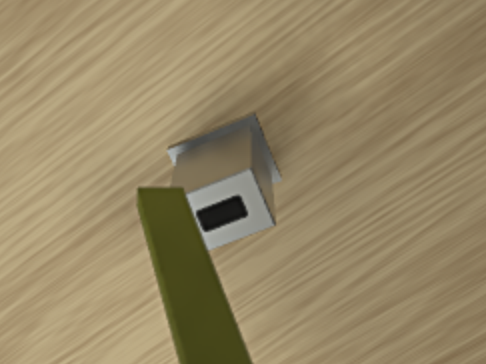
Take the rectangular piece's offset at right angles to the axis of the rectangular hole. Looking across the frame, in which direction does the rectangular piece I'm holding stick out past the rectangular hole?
To the left.
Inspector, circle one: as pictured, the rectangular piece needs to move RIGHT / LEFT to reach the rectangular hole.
Right
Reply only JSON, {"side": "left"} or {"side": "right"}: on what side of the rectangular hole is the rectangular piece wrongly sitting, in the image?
{"side": "left"}
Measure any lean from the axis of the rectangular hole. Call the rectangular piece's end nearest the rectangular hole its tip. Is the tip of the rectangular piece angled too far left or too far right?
Too far left
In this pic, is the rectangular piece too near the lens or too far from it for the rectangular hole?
Too near
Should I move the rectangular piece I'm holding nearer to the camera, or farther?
I should move it farther.
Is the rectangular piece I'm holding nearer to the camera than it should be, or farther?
It's nearer than it should be.
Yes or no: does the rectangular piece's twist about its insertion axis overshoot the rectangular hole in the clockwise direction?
Yes
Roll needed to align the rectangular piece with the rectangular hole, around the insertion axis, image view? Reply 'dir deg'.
ccw 27
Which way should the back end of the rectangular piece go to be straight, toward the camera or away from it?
Toward the camera, by 2°.
